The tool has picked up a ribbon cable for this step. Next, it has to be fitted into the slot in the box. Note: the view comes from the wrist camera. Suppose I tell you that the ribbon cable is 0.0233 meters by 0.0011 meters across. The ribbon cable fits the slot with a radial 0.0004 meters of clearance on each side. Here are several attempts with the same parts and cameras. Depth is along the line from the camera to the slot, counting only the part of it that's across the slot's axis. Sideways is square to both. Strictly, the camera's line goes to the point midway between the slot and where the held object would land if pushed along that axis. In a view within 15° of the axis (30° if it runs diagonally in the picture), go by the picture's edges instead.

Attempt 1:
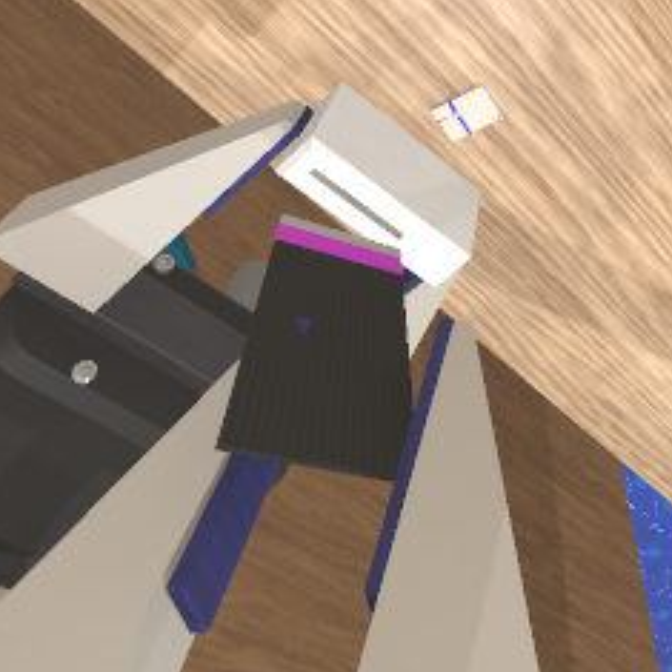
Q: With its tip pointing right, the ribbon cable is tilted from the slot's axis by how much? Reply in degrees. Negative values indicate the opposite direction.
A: -7
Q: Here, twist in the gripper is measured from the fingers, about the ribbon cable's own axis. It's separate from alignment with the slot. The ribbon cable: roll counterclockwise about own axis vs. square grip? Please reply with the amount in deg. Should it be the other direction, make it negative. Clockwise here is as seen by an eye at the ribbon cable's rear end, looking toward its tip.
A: -27
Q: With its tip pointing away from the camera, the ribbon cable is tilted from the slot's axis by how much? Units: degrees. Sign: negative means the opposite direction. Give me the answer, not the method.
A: 17
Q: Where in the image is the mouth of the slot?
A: [357, 205]

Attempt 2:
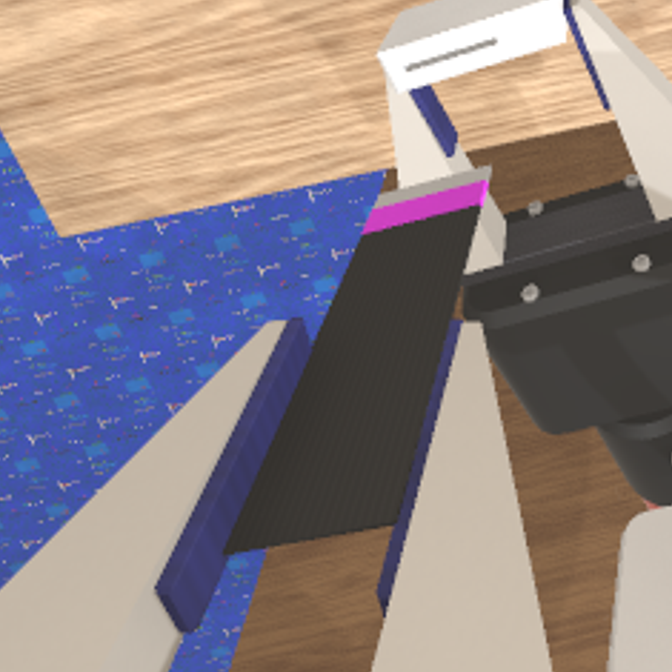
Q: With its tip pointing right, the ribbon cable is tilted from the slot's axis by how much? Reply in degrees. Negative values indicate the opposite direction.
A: 2
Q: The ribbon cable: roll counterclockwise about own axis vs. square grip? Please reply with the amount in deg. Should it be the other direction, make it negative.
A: 18
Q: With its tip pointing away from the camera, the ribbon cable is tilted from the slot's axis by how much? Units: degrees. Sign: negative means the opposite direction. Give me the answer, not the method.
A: -4
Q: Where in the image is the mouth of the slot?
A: [449, 55]

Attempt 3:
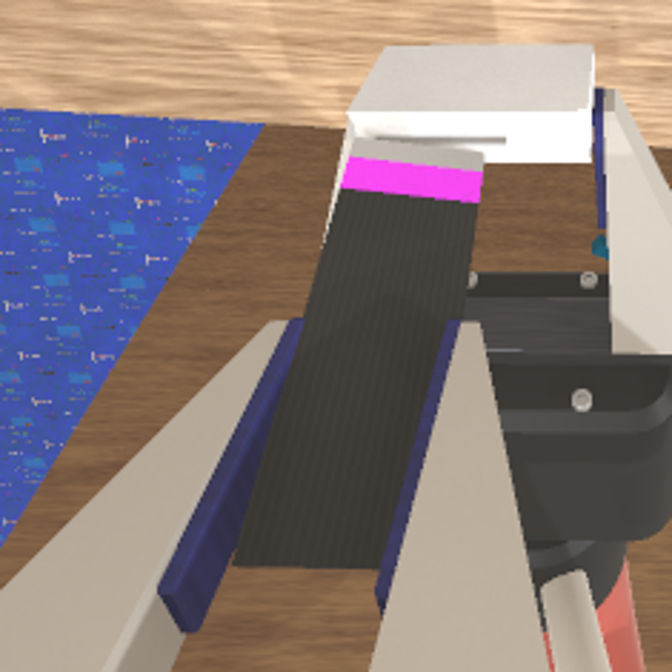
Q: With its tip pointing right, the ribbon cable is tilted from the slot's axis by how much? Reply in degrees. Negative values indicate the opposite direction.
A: -9
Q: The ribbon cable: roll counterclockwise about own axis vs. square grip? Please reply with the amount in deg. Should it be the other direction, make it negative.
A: -16
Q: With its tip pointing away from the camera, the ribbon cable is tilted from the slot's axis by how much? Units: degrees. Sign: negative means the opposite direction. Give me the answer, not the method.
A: -15
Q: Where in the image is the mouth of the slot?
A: [440, 141]

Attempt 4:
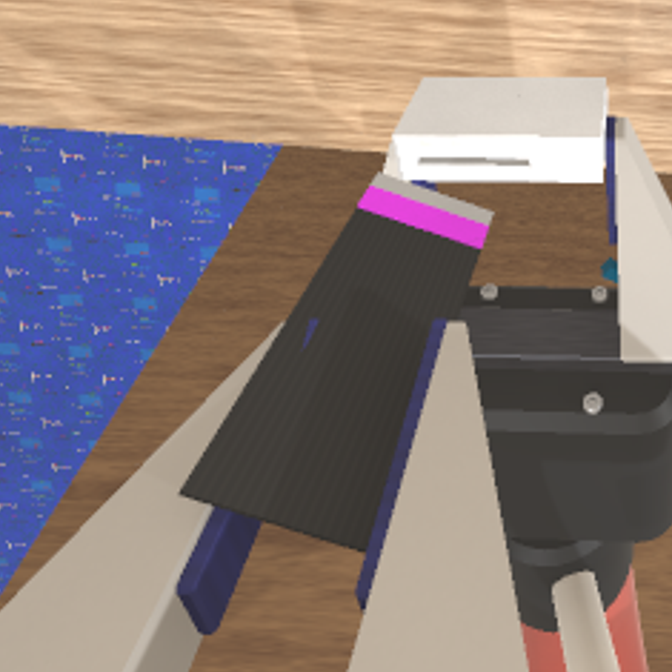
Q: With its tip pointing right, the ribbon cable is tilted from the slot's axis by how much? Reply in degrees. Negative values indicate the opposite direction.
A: 3
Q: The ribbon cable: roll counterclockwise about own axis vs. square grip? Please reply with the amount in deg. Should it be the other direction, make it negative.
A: -21
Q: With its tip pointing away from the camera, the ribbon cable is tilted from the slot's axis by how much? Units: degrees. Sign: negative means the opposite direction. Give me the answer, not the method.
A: 2
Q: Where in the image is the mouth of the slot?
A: [472, 162]
